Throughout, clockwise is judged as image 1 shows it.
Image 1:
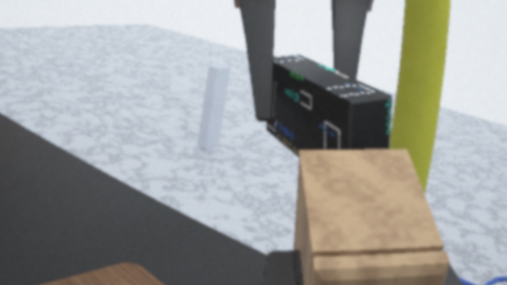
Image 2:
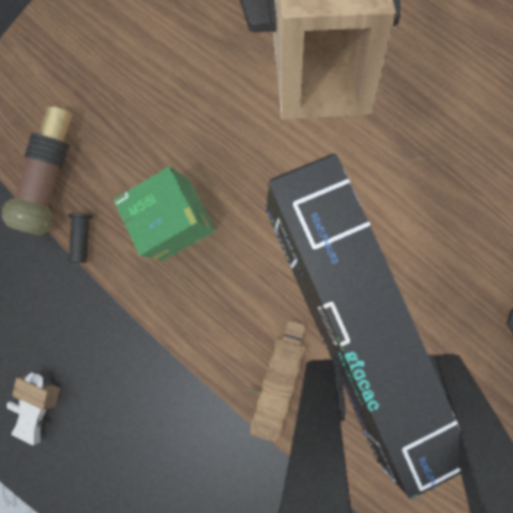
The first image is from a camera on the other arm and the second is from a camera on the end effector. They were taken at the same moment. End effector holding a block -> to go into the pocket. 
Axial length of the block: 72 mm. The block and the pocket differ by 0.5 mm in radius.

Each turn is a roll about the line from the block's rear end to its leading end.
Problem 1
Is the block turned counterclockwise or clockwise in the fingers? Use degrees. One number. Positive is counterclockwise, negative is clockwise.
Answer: 2

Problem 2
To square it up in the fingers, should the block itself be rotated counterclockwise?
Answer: no

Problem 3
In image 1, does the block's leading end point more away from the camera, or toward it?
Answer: toward
